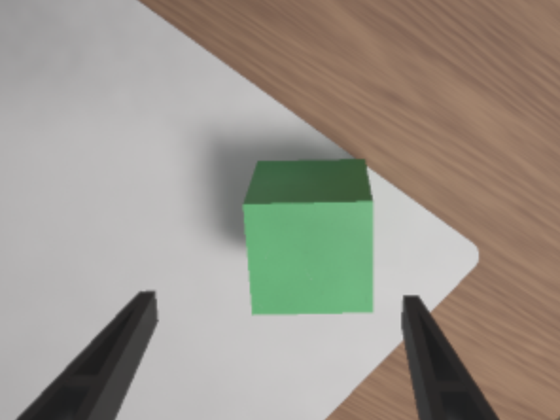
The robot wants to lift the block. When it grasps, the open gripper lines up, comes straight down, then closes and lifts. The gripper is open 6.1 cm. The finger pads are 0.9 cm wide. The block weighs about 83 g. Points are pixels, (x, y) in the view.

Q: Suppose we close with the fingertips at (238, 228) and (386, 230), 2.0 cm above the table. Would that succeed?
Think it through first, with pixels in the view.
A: Way in: clear.
The fingers overlap it by 2.1 cm from their tips.
Width at the pads: 4.7 cm
Once gripped, the pads press on it head-on.
Weight: about 83 g
Center of mass: (311, 232), 0.1 cm horizontally from the middle of where it's gripped
The pads can hold that.
Answer: Yes
